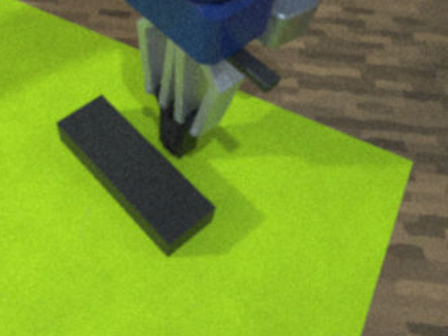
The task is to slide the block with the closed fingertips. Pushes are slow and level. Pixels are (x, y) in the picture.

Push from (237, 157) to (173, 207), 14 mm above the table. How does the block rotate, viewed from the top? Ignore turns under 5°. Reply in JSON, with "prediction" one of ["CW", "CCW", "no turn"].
{"prediction": "CW"}

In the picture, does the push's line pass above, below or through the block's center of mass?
Below it

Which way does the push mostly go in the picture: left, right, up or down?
left
